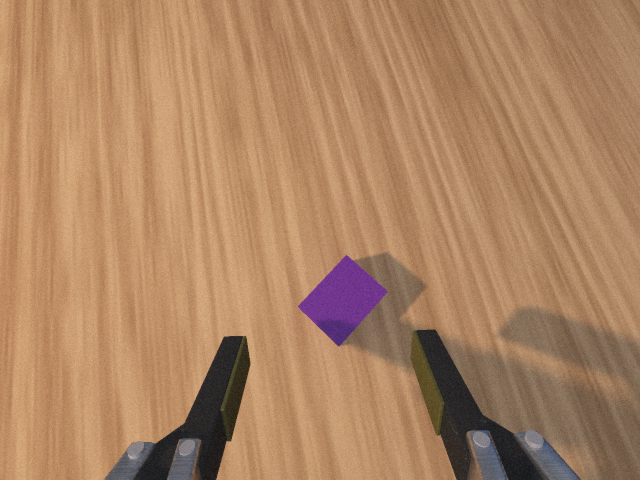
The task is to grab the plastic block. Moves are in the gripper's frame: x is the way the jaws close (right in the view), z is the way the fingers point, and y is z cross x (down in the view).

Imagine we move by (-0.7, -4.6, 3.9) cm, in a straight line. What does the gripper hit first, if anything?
Nothing
